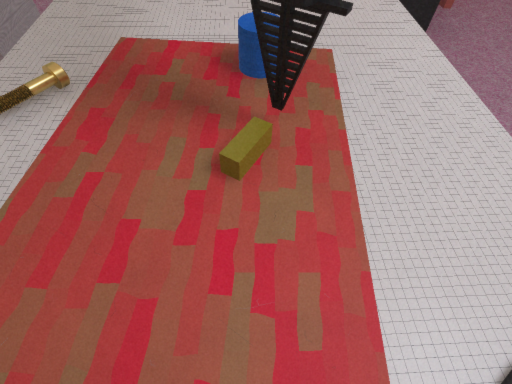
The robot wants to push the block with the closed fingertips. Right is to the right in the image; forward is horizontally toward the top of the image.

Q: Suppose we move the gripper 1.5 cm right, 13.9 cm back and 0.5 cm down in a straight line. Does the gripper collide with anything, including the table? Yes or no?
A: No
